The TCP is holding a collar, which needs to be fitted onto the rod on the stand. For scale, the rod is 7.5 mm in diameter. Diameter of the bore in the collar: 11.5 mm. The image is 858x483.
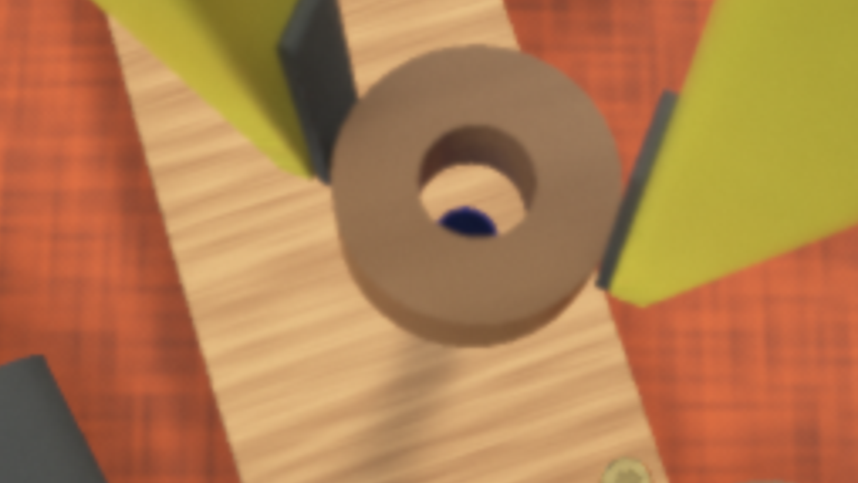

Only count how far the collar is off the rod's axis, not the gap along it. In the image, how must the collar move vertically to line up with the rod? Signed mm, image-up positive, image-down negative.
-0.7 mm
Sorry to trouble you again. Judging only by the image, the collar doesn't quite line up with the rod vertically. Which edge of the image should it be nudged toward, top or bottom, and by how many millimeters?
Bottom, 0.7 mm
